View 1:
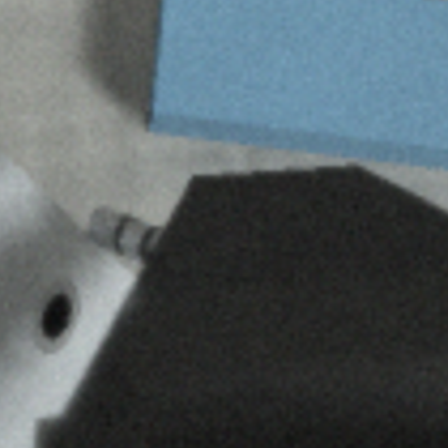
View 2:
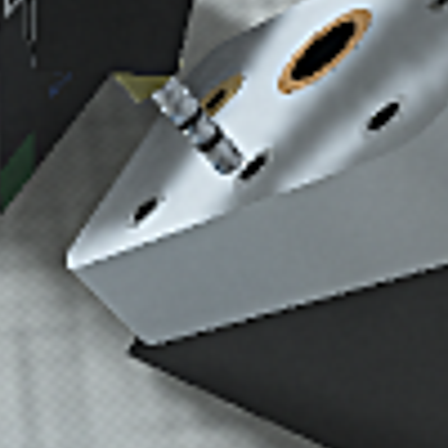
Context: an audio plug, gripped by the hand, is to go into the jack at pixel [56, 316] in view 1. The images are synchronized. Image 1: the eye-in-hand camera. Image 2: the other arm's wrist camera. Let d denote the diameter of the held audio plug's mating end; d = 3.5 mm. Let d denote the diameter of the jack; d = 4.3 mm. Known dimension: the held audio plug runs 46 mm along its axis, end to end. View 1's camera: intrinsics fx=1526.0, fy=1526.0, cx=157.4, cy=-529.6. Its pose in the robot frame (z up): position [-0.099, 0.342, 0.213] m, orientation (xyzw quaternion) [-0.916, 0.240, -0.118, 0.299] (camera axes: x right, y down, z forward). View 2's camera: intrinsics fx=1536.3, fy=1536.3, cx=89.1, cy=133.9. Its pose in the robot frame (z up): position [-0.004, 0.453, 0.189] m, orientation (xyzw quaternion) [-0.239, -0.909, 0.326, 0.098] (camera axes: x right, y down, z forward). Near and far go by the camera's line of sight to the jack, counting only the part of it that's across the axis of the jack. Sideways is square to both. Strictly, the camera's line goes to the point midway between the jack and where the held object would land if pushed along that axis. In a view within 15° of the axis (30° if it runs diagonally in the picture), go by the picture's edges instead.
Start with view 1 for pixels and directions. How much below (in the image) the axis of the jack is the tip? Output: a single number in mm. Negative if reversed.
-9
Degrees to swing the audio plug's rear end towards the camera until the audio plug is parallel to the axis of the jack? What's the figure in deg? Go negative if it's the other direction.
-2
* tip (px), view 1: (96, 223)
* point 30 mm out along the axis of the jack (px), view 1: (298, 425)
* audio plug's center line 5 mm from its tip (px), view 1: (131, 237)
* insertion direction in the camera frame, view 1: [-0.74, 0.06, 0.67]
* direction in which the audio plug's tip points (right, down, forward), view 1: [-0.71, 0.06, 0.70]
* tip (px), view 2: (234, 167)
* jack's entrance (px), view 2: (253, 167)
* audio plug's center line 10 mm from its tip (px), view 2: (180, 105)
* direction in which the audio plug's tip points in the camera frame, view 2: [0.65, 0.72, 0.26]
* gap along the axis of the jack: 5 mm
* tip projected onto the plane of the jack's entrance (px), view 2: (263, 198)
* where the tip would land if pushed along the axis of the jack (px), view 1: (59, 208)
